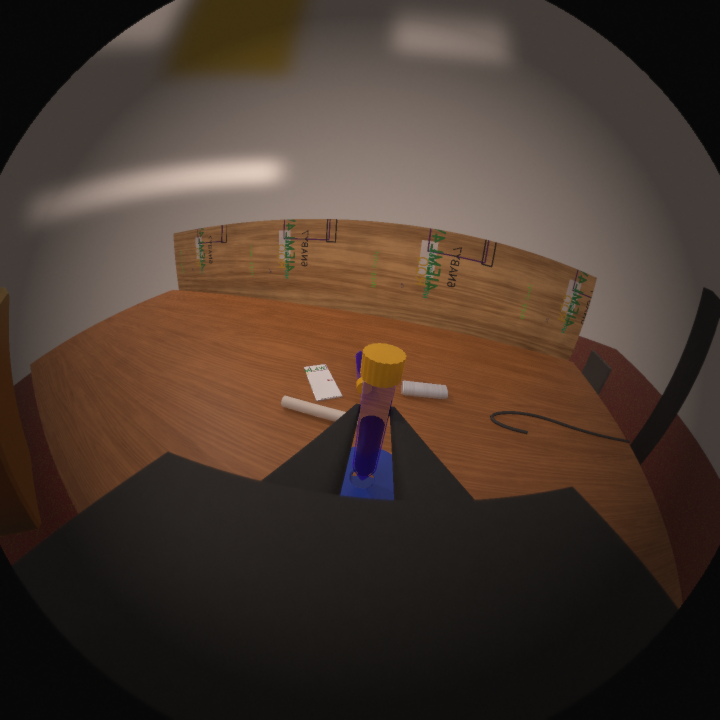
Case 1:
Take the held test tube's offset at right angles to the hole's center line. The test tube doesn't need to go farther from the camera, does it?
Yes, it does.

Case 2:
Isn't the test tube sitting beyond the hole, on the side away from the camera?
No

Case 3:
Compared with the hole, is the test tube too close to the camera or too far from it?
Too close
